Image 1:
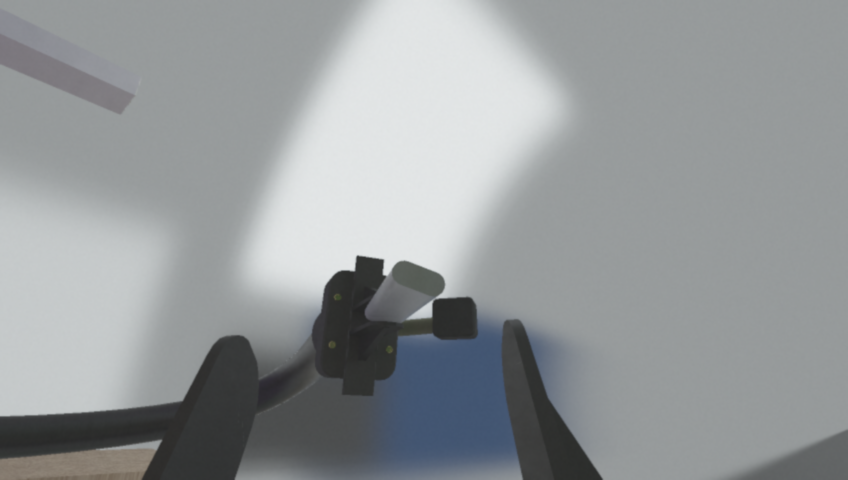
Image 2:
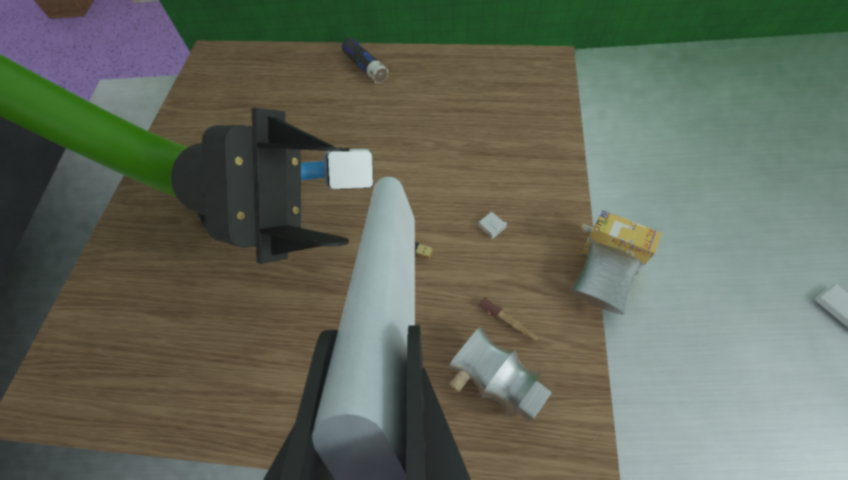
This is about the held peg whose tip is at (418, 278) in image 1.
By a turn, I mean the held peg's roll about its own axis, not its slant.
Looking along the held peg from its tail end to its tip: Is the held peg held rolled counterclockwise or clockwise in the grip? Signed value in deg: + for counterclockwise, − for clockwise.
16
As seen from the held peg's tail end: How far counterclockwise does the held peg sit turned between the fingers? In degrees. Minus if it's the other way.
16
